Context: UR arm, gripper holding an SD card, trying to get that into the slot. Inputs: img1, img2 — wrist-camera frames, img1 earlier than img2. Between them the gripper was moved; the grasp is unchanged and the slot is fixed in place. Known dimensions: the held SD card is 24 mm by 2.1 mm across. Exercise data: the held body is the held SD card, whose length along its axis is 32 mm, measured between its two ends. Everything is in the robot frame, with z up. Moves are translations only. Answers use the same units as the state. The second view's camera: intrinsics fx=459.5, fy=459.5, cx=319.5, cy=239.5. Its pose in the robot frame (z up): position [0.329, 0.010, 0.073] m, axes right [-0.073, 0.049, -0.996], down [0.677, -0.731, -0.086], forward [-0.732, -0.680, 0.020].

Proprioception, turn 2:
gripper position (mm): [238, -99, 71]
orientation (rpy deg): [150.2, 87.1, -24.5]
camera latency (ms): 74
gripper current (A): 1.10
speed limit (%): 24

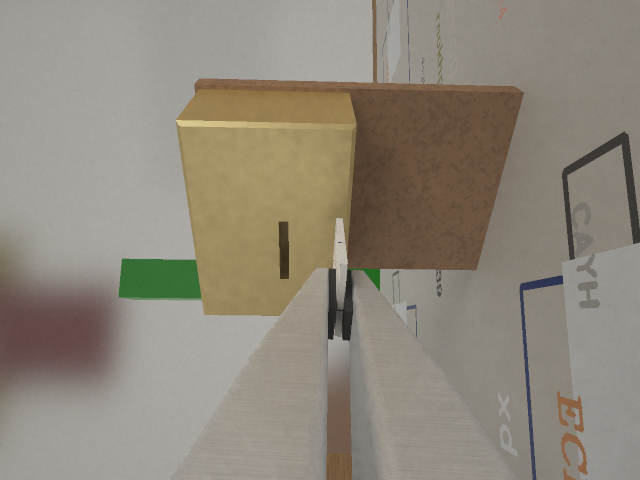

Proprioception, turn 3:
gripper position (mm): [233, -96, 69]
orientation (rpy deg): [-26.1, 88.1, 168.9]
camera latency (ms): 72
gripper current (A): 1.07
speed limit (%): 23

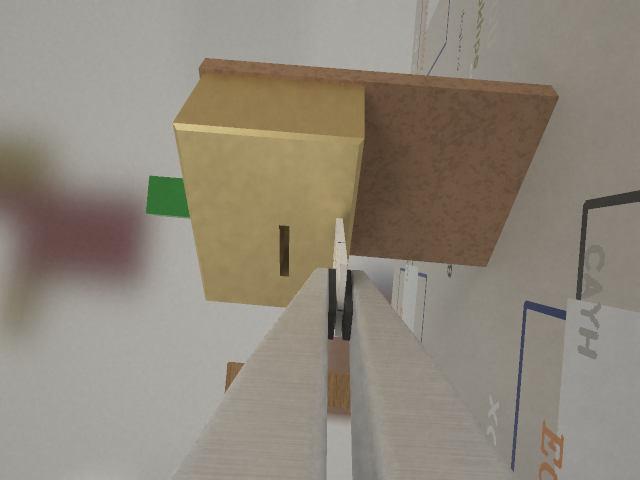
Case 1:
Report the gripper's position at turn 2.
[238, -99, 71]
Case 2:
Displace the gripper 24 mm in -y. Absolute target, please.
[233, -120, 69]
